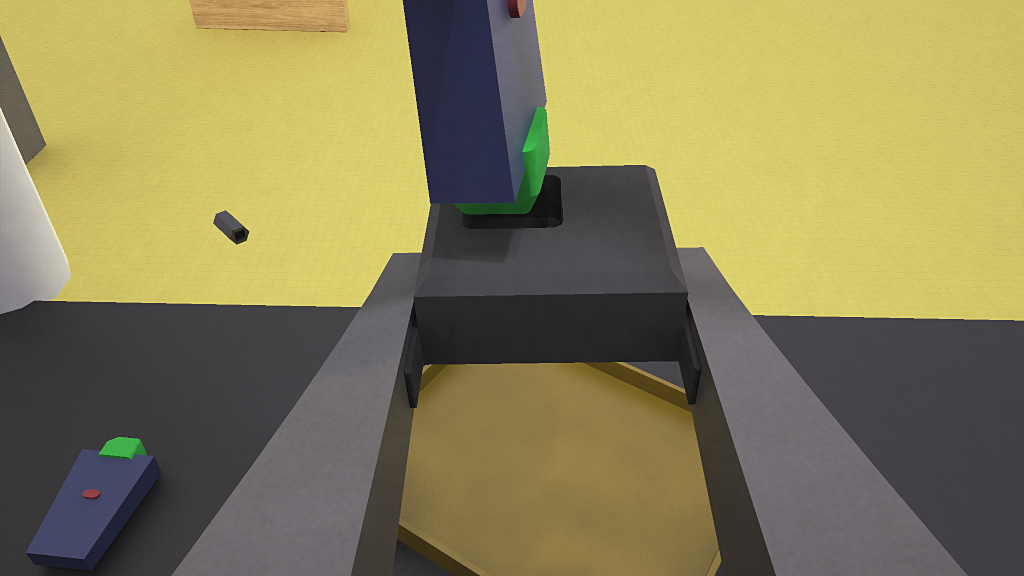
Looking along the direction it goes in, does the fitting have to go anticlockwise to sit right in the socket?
Yes

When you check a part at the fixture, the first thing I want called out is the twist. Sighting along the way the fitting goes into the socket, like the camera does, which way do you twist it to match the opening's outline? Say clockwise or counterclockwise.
counterclockwise

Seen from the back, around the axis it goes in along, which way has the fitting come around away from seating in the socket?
Clockwise

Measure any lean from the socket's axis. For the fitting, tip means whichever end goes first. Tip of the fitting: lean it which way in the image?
Left

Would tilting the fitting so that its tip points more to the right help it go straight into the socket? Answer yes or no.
no

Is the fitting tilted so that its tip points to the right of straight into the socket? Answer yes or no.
yes

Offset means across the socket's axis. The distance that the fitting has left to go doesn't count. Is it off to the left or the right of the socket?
left

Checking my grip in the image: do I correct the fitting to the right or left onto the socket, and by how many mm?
Right, 1.9 mm

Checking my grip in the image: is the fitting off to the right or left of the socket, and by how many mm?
Left, 1.9 mm

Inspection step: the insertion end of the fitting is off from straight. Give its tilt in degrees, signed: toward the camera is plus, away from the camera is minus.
2°

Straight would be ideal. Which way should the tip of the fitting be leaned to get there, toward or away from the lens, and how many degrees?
Away from the lens, 2°
